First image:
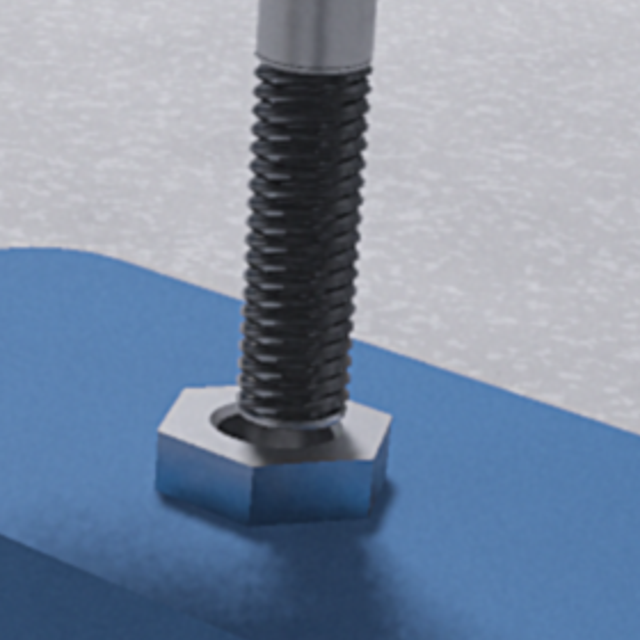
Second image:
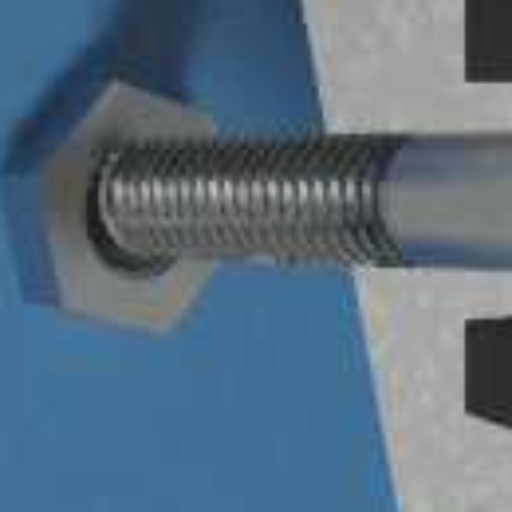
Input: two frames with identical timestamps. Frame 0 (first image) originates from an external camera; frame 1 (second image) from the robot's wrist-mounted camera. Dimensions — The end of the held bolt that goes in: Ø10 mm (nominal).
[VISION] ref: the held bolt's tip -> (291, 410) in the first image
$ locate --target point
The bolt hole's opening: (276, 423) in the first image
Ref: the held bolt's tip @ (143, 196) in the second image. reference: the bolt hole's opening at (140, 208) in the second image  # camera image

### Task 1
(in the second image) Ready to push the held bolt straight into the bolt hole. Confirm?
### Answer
No. Shift the held bolt 0.001 m down in the image and 0.001 m away from the camera. Then push it straight in.
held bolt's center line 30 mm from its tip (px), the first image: (313, 71)
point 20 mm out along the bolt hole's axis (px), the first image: (293, 200)
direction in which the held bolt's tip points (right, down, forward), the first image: [-0.03, 0.89, 0.45]
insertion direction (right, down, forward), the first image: [-0.05, 0.91, 0.42]
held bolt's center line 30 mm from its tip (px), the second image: (416, 200)
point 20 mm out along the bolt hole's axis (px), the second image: (305, 218)
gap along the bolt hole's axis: 0.001 m
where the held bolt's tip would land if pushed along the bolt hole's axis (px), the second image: (133, 196)
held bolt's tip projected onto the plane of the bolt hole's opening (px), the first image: (290, 425)

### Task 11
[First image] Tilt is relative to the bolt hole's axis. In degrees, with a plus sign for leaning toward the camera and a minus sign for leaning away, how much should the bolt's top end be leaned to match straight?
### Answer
-2.2°

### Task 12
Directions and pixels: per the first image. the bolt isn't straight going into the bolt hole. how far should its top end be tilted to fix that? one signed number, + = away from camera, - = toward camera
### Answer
+2.2°
